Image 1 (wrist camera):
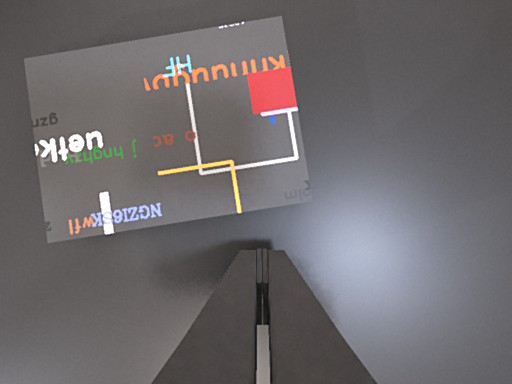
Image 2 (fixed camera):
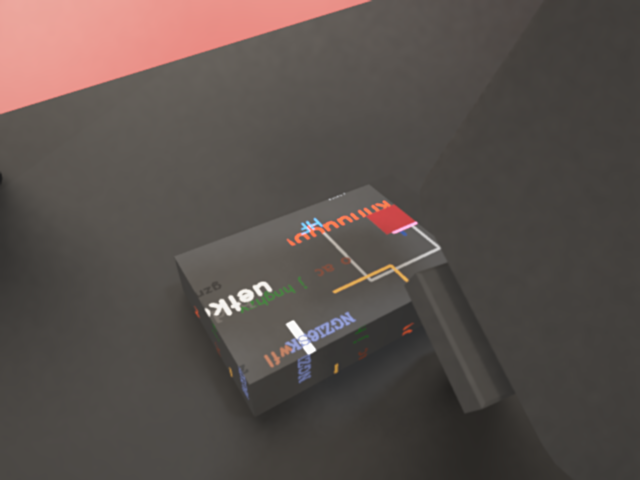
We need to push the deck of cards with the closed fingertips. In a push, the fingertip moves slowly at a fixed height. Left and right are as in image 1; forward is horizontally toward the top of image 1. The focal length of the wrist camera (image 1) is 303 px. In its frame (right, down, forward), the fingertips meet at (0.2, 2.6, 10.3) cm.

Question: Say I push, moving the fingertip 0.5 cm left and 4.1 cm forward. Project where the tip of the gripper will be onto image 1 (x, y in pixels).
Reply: (248, 148)

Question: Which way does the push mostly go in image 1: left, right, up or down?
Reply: up

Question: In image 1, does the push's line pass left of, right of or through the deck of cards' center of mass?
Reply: Right of it

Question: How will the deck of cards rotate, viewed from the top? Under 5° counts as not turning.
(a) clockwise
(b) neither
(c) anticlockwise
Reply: c
